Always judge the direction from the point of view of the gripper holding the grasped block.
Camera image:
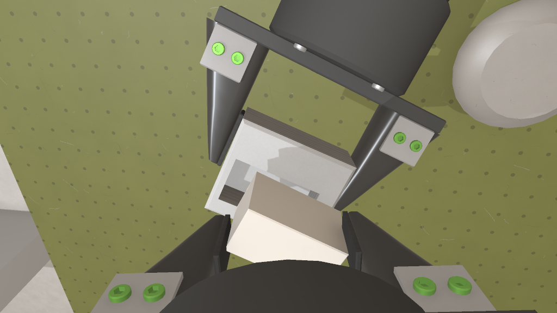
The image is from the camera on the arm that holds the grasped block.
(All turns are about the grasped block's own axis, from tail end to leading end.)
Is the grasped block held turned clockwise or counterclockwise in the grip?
Clockwise
